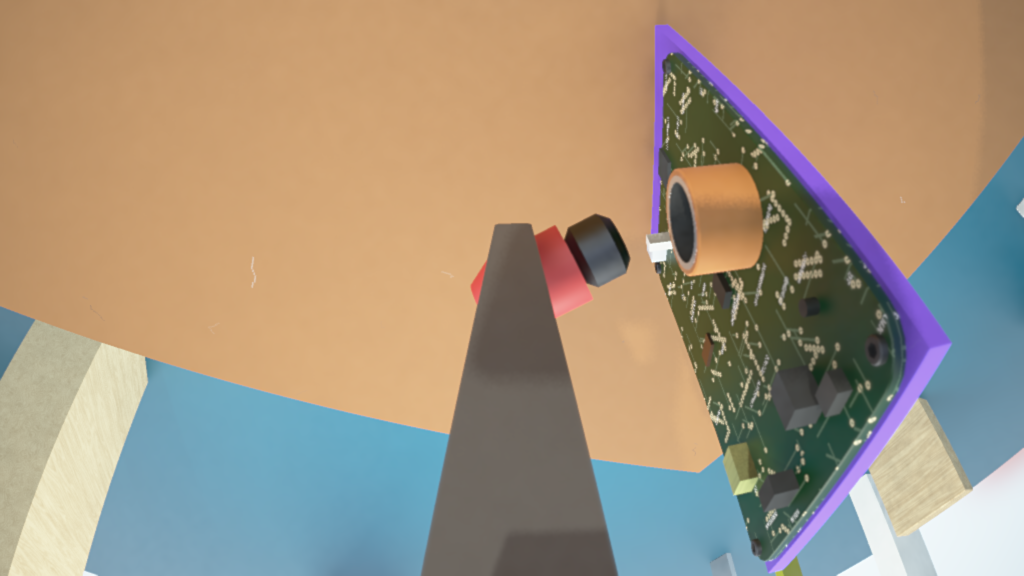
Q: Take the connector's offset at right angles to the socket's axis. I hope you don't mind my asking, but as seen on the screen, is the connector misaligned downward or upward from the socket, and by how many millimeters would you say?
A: Downward, 2 mm
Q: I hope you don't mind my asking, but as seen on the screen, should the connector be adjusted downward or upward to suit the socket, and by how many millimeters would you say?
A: Upward, 2 mm
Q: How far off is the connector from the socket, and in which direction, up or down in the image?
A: 2 mm down
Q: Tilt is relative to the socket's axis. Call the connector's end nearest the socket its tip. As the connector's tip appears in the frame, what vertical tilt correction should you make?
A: Tip tilted down
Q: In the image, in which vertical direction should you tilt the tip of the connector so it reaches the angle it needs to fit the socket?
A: Down
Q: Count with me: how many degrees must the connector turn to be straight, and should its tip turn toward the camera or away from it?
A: 3 degrees, away from the camera.
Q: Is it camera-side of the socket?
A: No.
